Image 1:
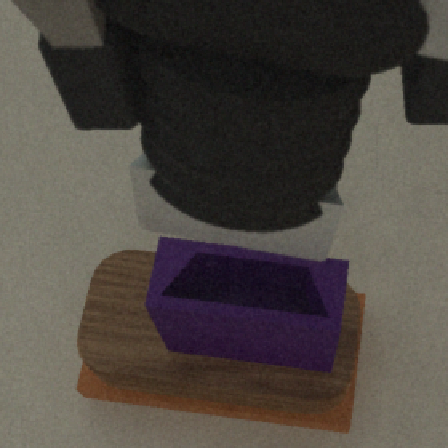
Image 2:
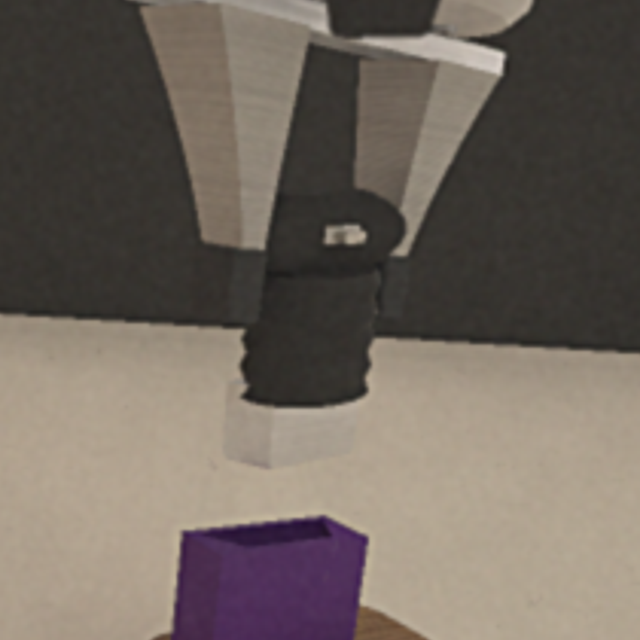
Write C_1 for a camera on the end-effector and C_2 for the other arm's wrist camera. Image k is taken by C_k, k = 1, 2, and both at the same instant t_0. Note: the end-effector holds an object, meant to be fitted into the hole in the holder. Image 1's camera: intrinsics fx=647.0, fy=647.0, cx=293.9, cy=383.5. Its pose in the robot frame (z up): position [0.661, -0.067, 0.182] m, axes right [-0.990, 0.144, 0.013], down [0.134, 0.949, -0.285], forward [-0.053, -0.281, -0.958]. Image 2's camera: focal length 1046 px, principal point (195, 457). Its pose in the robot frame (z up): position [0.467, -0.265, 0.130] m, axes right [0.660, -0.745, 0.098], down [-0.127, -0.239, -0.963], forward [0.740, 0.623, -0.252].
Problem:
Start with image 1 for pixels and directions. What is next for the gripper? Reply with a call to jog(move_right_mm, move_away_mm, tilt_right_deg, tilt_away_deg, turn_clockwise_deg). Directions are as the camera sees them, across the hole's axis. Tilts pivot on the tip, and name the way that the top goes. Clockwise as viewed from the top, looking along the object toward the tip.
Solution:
jog(0.6, -2.7, -7, -3, 0)
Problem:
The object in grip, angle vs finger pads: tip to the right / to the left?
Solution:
Left
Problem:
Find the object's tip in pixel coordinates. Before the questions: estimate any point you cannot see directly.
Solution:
(237, 224)
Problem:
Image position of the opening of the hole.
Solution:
(248, 282)
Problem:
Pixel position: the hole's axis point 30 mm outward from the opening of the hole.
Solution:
(238, 208)
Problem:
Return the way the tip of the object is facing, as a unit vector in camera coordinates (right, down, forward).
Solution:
[-0.13, 0.34, 0.93]
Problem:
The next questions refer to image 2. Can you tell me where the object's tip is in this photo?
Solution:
(298, 454)
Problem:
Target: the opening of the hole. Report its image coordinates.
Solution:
(277, 534)
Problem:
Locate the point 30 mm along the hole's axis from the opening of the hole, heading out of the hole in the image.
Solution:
(292, 410)
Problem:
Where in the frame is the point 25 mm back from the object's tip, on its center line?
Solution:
(307, 349)
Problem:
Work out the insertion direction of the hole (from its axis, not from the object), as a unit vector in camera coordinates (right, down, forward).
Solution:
[-0.10, 0.96, 0.25]
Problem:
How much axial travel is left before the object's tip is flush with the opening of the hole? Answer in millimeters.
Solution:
20 mm
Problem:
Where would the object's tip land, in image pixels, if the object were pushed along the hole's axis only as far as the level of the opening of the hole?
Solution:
(287, 536)
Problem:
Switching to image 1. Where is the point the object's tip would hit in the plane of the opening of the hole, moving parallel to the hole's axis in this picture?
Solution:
(244, 272)
